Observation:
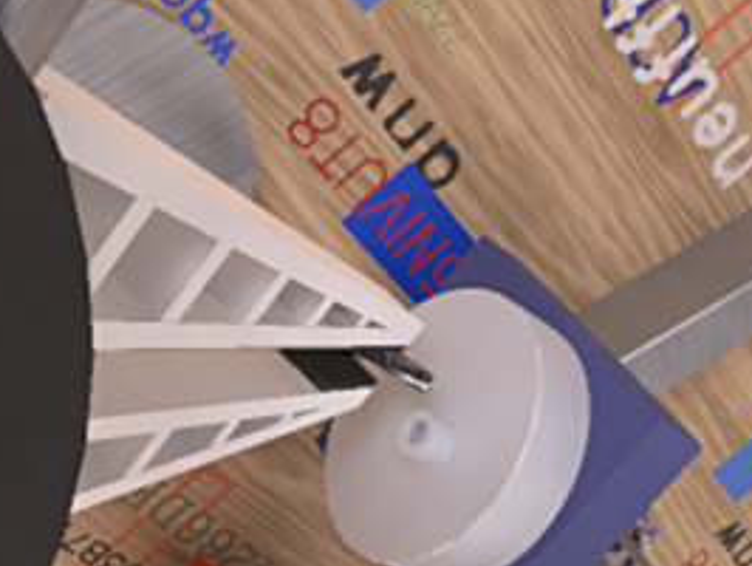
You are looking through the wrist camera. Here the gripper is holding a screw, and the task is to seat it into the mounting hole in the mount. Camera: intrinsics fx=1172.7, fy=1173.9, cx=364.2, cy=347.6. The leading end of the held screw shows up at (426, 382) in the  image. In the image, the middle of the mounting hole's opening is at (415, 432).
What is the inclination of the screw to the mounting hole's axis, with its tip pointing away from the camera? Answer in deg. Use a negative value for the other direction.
-2

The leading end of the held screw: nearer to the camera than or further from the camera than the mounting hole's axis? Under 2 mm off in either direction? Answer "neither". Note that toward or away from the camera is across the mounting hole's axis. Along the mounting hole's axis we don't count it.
nearer

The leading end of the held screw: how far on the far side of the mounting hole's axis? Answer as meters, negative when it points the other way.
-0.0045

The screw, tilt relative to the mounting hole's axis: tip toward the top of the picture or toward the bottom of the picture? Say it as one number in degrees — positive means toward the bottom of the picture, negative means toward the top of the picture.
1

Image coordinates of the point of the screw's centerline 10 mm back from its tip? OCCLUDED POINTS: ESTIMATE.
(385, 357)

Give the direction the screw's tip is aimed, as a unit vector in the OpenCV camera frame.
[0.72, 0.43, 0.55]

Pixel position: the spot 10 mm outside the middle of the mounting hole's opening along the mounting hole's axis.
(376, 411)

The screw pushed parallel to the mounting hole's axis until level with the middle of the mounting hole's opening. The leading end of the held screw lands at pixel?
(453, 397)

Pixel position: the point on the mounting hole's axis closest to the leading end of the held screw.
(388, 417)
